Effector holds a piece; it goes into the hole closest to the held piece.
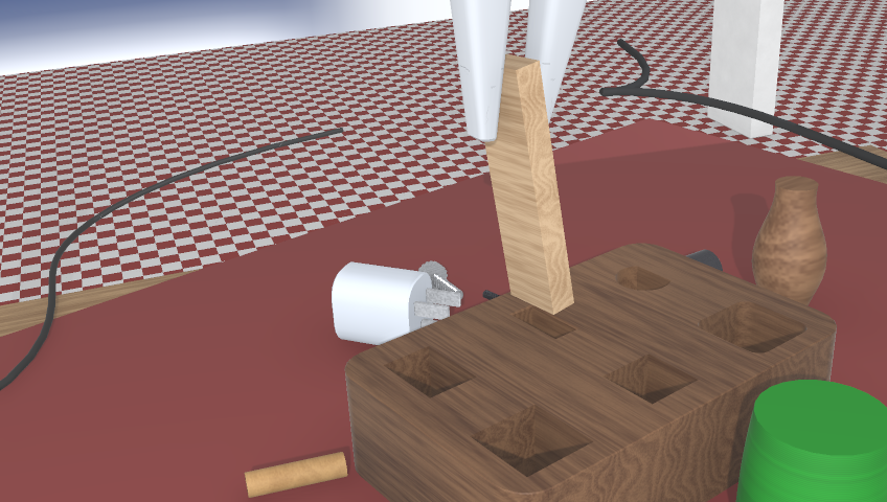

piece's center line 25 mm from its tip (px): (532,239)

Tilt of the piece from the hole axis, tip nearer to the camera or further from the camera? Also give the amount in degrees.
3 degrees further

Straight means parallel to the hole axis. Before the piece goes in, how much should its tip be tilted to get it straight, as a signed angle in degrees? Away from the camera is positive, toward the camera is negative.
-3°
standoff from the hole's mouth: 9 mm
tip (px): (542,298)
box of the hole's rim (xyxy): [512, 305, 576, 337]
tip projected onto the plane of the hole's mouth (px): (542,320)
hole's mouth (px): (543,321)

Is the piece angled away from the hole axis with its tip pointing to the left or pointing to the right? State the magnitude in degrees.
7 degrees right

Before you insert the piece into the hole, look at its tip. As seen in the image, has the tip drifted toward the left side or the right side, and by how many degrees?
The right side, 7 degrees

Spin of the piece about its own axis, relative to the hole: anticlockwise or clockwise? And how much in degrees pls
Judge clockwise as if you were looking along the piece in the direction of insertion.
1 degree clockwise
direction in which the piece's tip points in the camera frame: [0.18, 0.88, 0.45]
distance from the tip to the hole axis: 1 mm
